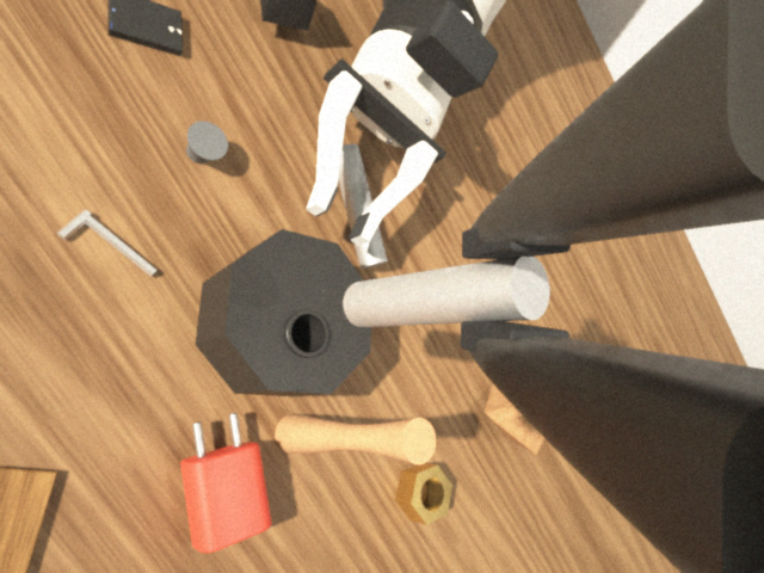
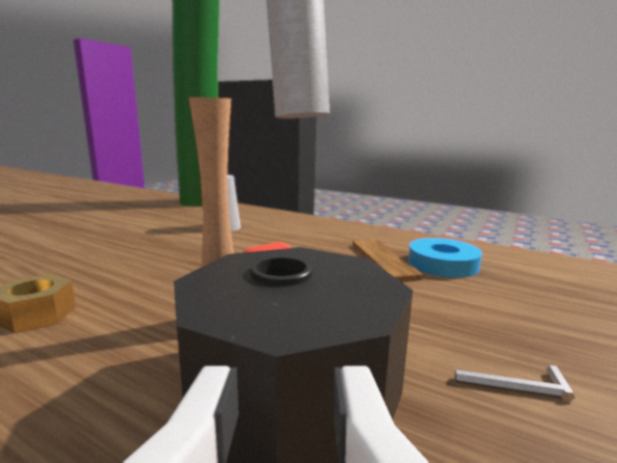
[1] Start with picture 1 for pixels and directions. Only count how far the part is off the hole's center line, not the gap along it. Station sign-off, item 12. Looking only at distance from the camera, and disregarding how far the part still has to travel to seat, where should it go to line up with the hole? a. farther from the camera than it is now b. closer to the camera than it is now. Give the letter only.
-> a

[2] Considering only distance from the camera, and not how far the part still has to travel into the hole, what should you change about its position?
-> Move it farther from the camera

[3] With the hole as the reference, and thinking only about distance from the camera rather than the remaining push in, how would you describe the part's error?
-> Closer to the camera than the target

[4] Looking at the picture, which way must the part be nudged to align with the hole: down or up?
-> Down

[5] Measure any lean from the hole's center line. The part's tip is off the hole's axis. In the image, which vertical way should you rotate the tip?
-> Down
